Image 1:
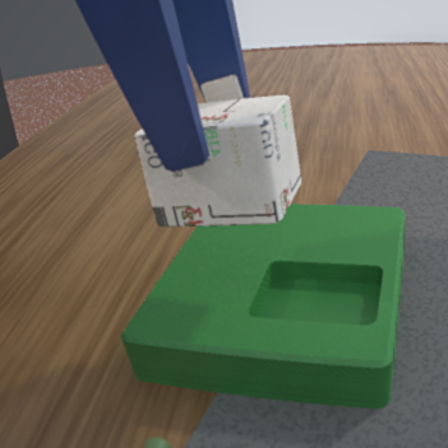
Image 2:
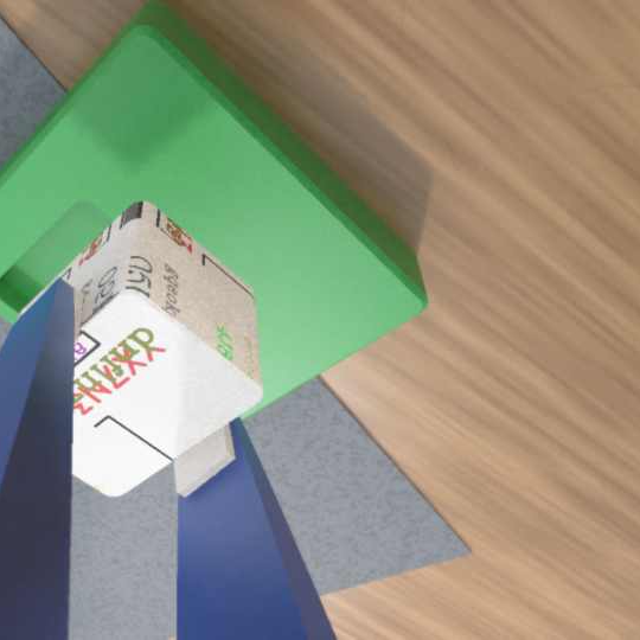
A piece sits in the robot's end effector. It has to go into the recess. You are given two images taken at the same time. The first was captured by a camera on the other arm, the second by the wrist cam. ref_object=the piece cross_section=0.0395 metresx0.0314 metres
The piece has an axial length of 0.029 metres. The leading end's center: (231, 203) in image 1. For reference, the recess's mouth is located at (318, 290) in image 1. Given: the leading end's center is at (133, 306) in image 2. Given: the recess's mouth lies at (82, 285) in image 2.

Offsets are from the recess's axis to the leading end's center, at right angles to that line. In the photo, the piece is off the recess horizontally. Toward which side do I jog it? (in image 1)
The right side
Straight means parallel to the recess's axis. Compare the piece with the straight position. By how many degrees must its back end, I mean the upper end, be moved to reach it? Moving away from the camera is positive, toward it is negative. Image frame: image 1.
-3°
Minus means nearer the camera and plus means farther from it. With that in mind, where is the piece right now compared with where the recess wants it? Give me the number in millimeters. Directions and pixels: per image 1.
+8.6 mm
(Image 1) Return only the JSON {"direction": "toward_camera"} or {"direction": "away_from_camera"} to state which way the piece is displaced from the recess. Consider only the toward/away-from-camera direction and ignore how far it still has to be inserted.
{"direction": "away_from_camera"}
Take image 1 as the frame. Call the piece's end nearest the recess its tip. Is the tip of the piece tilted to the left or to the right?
The tip is tilted to the right.
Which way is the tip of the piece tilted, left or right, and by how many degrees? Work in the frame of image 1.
Right, 3 degrees
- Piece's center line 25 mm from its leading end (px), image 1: (216, 126)
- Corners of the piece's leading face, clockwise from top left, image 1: (193, 187), (301, 181), (278, 223), (156, 227)
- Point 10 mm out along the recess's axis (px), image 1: (316, 264)
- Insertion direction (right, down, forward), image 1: [0.06, 0.86, 0.51]
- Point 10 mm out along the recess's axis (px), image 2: (73, 309)
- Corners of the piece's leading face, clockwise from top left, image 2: (17, 317), (141, 197), (256, 294), (126, 394)
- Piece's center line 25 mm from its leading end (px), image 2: (122, 390)
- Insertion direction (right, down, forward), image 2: [0.16, -0.62, 0.77]
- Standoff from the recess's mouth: 30.5 mm
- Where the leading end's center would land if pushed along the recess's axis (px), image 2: (153, 227)
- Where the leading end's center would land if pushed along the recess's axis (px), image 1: (243, 283)
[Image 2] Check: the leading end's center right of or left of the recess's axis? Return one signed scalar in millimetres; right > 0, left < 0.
12.3
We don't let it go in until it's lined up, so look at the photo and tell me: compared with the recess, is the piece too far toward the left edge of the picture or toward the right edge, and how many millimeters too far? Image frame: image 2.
Toward the right edge, 12.3 mm
